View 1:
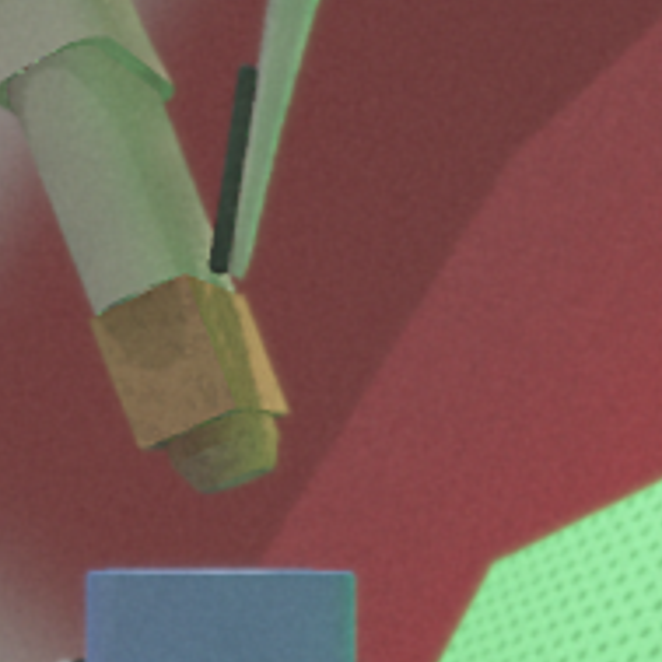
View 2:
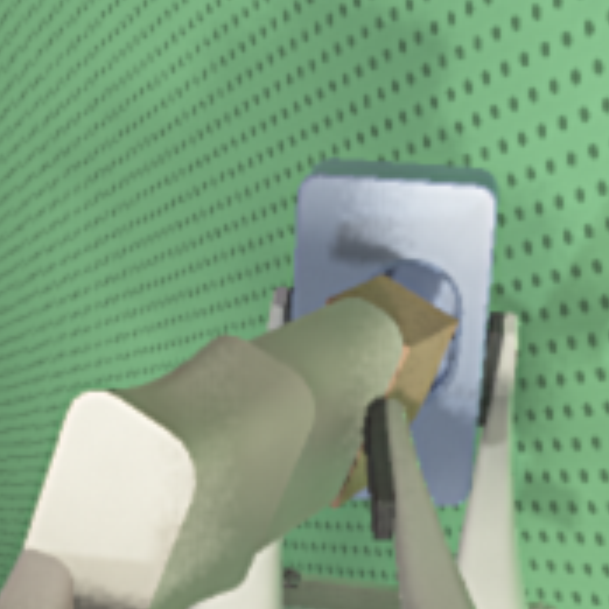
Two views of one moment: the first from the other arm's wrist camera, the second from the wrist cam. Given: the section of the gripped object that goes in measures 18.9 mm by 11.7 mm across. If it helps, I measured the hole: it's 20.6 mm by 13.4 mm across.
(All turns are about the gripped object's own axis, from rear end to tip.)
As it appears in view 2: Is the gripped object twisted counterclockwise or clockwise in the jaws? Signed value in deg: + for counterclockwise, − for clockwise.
-20.7
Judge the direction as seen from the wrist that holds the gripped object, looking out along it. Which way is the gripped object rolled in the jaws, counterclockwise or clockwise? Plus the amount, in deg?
Clockwise, 20.7 degrees
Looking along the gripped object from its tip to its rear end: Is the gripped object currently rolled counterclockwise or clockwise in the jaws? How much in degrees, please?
Counterclockwise, 20.7 degrees
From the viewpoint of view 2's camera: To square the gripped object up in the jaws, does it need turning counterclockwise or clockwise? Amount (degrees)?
Counterclockwise, 20.7 degrees
